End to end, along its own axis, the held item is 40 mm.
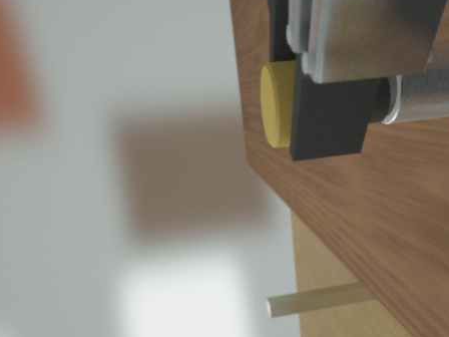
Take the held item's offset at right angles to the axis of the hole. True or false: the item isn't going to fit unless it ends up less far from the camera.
False
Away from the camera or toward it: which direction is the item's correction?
Away from the camera.
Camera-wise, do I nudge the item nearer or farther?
farther
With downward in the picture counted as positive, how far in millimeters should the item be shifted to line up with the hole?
-2.3 mm
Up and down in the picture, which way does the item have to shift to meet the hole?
Up
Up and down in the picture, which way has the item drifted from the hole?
Down
